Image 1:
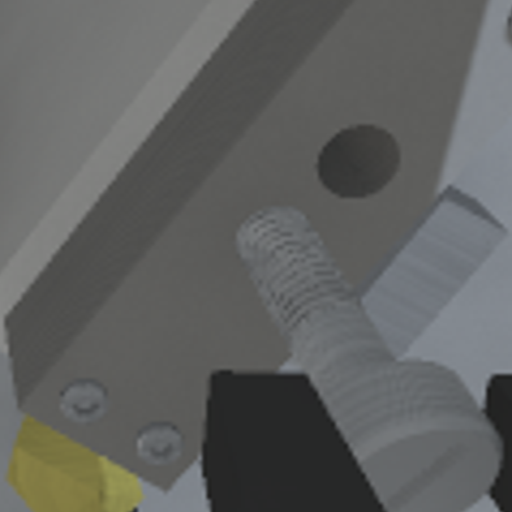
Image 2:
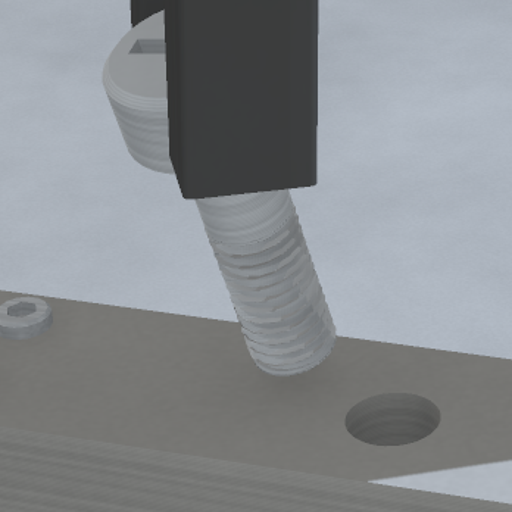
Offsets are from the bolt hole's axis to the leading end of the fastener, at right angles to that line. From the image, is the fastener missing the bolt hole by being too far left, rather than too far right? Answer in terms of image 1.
Yes
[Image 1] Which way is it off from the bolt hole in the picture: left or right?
Left
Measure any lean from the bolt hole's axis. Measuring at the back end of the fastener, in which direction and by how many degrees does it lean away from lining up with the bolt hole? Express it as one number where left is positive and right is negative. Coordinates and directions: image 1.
-9°
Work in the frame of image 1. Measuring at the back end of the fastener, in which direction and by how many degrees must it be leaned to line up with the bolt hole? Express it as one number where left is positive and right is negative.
+9°
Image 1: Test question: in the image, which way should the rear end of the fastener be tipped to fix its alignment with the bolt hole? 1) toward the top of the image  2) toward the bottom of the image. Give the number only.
1
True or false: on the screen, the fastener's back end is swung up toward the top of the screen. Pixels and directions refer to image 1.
False
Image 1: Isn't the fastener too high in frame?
No
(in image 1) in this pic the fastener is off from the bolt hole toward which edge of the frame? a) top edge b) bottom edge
b
